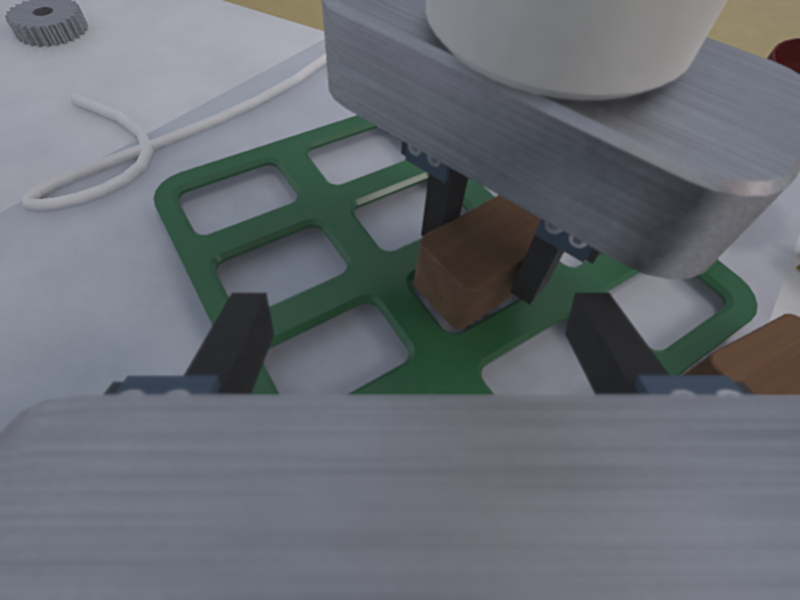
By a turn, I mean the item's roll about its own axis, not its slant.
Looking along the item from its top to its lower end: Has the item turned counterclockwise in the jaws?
no

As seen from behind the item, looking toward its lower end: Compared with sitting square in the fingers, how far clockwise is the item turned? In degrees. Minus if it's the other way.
13
